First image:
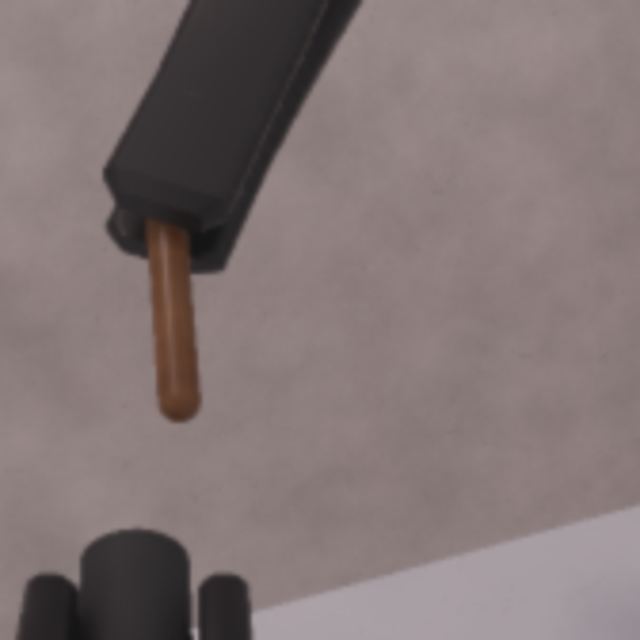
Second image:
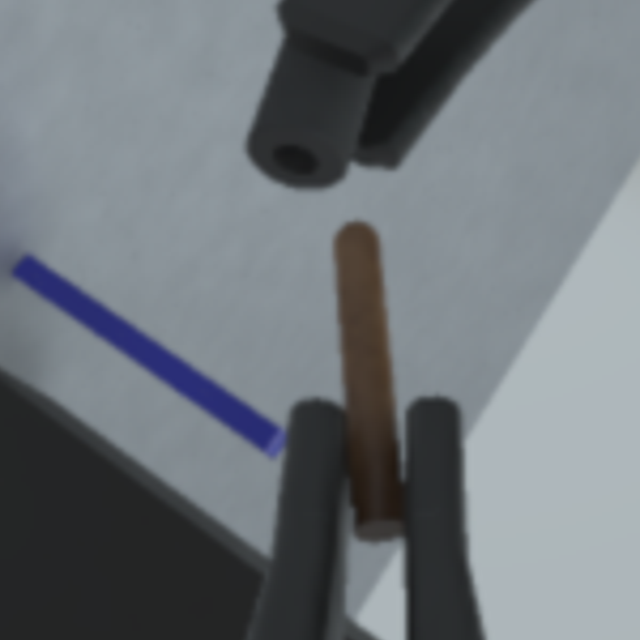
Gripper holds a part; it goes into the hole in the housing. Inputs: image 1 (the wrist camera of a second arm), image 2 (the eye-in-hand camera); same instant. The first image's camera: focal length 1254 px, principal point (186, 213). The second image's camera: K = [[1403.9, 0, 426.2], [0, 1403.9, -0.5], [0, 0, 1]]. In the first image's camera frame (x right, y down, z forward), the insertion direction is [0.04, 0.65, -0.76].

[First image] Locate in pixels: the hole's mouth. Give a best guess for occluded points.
(134, 558)
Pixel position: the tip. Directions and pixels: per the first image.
(180, 421)
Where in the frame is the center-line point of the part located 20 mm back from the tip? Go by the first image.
(168, 254)
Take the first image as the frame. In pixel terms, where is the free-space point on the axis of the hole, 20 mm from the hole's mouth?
(133, 406)
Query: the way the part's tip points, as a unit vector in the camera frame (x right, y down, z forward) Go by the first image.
[0.07, 0.84, -0.53]
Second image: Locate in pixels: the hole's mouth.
(295, 159)
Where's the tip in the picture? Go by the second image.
(355, 224)
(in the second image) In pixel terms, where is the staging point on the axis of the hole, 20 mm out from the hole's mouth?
(241, 326)
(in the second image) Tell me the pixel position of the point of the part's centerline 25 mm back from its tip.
(376, 477)
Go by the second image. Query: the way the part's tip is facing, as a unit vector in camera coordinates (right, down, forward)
[-0.10, -0.74, 0.67]
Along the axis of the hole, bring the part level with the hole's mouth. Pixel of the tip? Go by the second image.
(378, 142)
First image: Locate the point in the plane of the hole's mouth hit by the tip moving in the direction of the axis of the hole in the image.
(184, 503)
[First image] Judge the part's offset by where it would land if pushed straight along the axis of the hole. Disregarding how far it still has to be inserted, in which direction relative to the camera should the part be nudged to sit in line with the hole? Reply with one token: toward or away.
away
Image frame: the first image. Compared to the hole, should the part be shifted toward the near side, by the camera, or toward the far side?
Toward the far side, 9 mm.
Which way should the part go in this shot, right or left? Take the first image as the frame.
It should go left.
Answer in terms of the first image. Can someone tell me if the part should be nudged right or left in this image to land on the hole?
It should be nudged left.
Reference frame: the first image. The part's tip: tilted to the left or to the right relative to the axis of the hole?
Right
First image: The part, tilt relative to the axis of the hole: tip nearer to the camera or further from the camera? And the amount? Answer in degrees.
Further, 17.0°
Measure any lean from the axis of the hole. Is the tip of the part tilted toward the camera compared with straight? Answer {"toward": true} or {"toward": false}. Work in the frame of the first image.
{"toward": false}
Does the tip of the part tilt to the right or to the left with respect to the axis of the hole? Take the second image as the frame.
Left
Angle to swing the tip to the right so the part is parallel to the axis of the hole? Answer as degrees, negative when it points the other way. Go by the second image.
16.9
